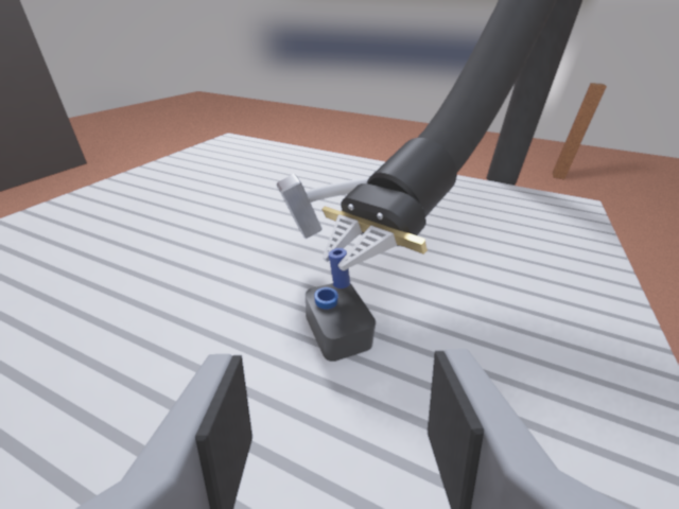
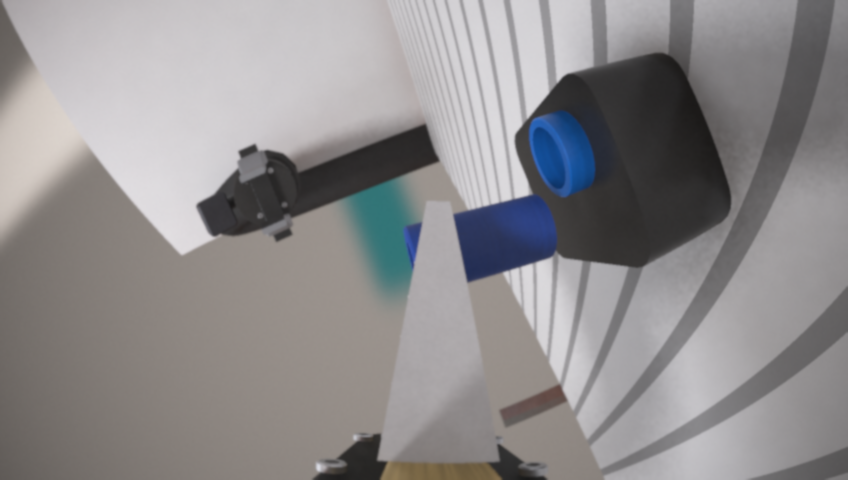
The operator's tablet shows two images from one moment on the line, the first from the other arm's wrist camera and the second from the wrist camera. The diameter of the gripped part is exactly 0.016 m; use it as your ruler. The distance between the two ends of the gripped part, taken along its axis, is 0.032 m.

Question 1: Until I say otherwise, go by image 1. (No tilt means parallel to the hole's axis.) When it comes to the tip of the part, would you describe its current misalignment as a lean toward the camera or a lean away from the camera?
Toward

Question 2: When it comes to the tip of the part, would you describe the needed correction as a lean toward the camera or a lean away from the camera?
Away

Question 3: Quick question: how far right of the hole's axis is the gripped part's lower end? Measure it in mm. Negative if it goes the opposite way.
13.3

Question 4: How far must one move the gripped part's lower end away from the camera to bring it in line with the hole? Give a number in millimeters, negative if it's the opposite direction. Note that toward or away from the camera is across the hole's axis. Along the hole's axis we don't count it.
-6.7

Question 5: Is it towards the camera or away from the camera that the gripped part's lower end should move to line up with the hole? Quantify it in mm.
6.7 mm towards

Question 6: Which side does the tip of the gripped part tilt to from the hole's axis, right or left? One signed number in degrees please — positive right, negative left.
8.7
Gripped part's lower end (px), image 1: (341, 282)
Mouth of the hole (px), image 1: (326, 295)
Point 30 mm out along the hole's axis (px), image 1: (326, 268)
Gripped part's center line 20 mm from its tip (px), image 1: (339, 264)
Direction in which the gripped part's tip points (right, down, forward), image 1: [0.11, 0.84, 0.52]
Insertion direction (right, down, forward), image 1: [-0.04, 0.81, 0.58]
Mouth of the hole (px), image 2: (548, 158)
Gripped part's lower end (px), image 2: (540, 226)
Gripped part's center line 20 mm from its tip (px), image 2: (462, 247)
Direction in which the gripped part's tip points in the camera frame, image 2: [0.96, -0.25, 0.11]
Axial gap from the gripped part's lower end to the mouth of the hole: 9.0 mm
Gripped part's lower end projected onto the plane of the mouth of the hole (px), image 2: (571, 213)
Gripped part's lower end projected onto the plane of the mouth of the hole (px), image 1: (341, 290)

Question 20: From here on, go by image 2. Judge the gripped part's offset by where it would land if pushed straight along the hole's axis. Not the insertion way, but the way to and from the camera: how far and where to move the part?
1.0 mm farther from the camera

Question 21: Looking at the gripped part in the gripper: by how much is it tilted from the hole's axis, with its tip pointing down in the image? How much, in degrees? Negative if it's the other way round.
6.6

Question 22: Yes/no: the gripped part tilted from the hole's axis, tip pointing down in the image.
Yes
